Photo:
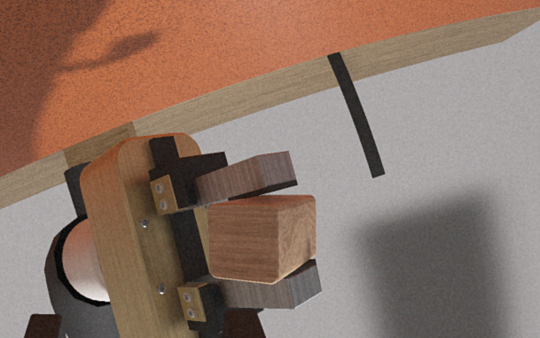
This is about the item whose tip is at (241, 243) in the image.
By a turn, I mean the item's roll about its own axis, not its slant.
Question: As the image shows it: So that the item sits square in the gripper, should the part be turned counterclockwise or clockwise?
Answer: counterclockwise
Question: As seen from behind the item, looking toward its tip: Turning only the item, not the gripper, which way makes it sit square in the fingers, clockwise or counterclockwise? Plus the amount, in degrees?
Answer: clockwise, 13°
